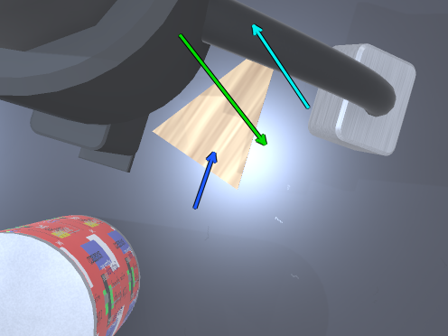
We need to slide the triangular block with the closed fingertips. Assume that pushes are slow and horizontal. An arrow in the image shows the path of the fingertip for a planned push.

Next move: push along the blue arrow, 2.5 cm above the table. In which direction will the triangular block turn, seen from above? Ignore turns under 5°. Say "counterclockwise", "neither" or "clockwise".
neither
